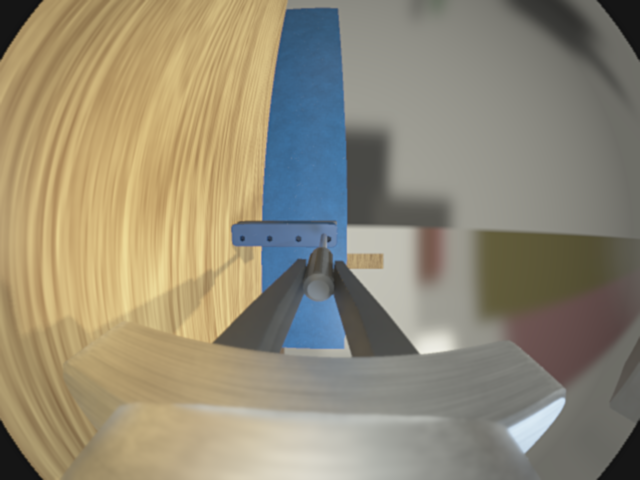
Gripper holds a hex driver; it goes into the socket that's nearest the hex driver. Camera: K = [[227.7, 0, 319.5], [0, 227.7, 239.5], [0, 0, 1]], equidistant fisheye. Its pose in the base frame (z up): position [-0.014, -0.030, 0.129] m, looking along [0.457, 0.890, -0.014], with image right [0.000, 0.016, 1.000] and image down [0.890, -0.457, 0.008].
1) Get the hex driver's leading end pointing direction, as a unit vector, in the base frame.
[0.24, 0.97, 0.02]
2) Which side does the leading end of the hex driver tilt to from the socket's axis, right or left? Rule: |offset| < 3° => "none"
none
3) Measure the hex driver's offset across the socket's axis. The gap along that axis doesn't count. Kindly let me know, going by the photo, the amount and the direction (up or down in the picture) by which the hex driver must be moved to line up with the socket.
Down, 6.3 mm
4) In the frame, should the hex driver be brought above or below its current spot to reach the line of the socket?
Below
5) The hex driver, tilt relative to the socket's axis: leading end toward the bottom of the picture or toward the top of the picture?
up
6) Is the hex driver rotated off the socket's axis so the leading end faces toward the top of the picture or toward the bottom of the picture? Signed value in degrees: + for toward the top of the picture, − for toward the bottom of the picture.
4
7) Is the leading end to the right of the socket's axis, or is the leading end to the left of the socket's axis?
left
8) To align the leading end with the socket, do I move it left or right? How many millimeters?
right, 5.3 mm
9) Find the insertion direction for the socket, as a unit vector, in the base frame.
[0.30, 0.96, 0.00]
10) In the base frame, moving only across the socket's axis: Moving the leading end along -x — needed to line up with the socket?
no
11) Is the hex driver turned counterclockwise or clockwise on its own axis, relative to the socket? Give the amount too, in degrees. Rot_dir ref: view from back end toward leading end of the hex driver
Hard to tell from this view: somewhere between 35° clockwise and 4° counterclockwise. I'd look again from closer, or from another side.
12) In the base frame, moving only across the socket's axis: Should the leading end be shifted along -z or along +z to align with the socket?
+z
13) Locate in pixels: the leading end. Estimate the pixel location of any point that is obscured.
[324, 236]
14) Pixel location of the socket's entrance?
[328, 239]
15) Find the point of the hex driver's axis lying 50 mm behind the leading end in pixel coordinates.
[322, 246]
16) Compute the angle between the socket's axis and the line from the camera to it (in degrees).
10°
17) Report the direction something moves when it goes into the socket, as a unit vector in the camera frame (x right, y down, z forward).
[0.02, -0.17, 0.98]
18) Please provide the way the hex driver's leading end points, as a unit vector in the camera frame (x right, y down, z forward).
[0.04, -0.23, 0.97]
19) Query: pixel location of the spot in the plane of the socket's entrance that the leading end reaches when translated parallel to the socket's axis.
[324, 234]
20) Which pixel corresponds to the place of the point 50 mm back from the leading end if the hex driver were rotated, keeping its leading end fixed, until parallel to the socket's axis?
[324, 243]
